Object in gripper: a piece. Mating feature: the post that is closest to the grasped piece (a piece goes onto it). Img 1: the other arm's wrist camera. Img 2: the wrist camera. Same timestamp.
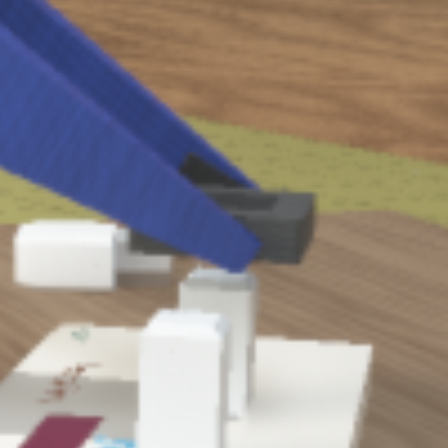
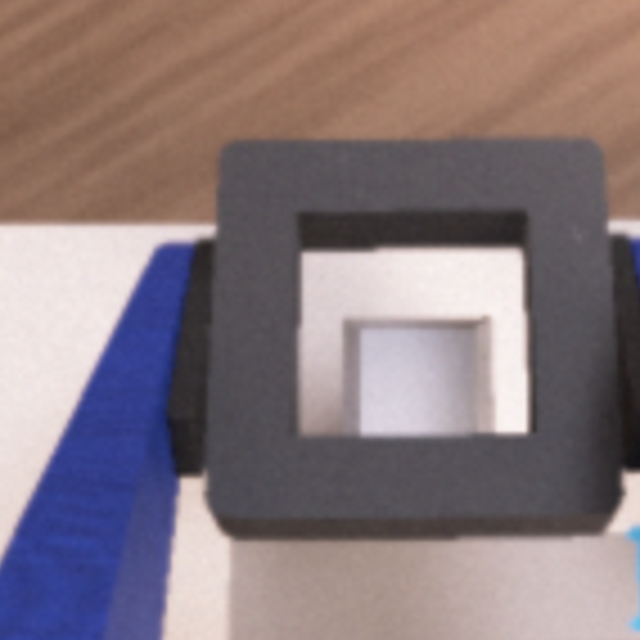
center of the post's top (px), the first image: (219, 274)
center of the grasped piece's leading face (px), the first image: (224, 243)
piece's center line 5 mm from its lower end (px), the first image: (225, 217)
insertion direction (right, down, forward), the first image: [-0.05, 0.98, 0.19]
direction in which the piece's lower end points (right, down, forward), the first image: [-0.05, 0.98, 0.20]
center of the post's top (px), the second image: (418, 382)
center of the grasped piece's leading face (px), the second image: (412, 354)
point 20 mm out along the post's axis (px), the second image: (418, 300)
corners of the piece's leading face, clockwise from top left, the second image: (230, 183), (592, 180), (612, 537), (216, 540)
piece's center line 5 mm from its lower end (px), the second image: (413, 334)
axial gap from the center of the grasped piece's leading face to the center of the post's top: 5.9 mm
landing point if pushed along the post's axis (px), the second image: (413, 376)
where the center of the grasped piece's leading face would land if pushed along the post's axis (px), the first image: (222, 273)
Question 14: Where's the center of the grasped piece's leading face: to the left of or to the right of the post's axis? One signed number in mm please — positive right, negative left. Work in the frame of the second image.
-0.5
